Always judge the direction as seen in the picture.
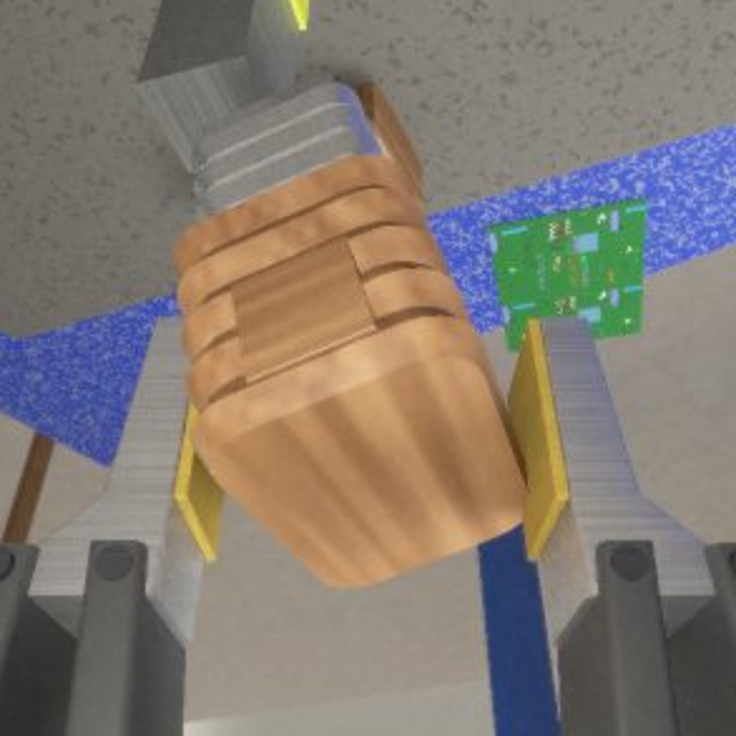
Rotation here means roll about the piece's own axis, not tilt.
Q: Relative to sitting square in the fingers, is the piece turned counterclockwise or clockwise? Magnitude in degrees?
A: 19° counterclockwise

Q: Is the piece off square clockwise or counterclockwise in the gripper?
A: Counterclockwise
